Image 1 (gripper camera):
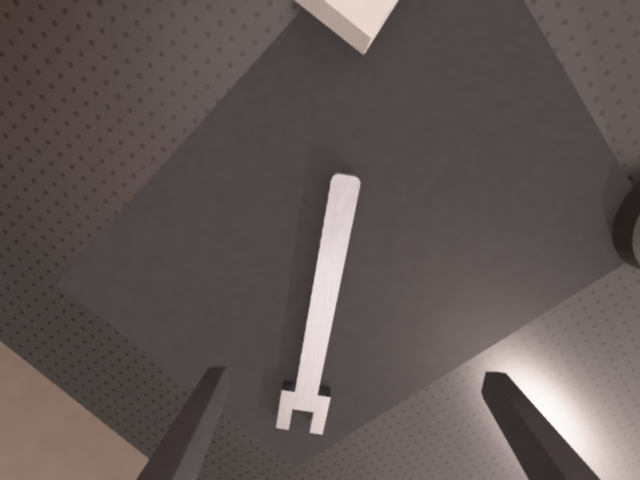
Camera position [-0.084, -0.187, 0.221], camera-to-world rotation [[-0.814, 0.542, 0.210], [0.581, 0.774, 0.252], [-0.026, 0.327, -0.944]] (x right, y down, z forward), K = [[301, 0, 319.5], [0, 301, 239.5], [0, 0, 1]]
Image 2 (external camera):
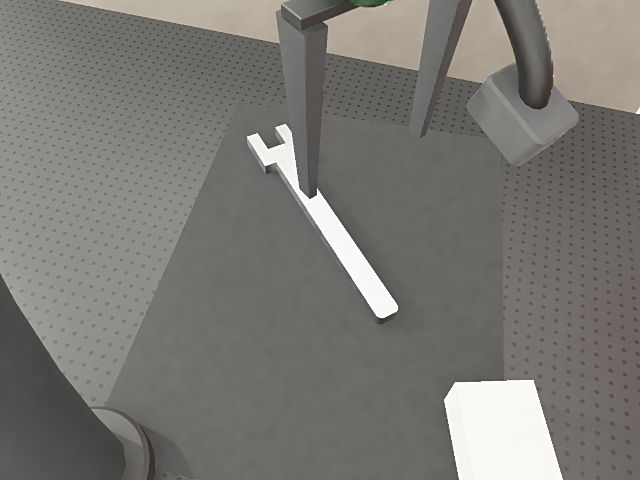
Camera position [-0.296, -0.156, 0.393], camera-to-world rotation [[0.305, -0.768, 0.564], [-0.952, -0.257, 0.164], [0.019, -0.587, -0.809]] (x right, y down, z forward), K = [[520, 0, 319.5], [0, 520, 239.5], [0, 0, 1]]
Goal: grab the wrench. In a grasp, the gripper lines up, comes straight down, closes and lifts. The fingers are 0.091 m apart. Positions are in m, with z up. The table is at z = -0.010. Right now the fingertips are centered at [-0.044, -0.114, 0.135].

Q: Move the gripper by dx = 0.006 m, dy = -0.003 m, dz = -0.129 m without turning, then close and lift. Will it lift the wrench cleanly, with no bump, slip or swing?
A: No
